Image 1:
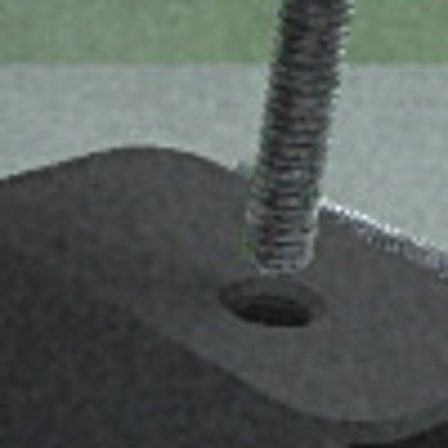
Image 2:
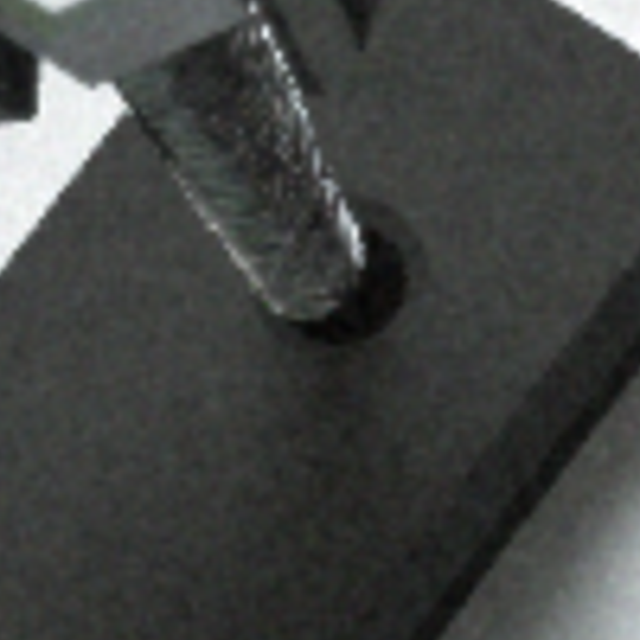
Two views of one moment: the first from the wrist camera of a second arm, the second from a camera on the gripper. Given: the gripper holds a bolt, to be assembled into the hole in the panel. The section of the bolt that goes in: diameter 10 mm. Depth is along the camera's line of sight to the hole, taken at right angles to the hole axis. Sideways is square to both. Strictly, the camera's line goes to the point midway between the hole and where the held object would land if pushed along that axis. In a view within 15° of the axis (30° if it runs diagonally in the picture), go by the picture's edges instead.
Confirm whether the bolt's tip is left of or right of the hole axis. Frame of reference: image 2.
Left

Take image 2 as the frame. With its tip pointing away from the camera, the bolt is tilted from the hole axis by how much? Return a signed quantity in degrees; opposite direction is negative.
-0.5
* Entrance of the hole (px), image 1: (273,301)
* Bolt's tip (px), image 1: (275,259)
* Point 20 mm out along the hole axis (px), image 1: (292,169)
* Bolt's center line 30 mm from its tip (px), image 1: (307,54)
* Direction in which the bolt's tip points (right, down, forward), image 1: [-0.08, 0.83, 0.56]
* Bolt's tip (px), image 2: (308,265)
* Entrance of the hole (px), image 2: (339,277)
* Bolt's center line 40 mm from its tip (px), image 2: (190,57)
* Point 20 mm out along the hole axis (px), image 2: (295,195)
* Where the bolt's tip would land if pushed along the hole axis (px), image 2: (320,285)
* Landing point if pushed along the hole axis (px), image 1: (270,295)

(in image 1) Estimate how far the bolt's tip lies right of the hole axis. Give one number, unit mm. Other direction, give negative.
-0.6

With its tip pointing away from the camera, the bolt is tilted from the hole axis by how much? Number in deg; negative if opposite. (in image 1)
0.1
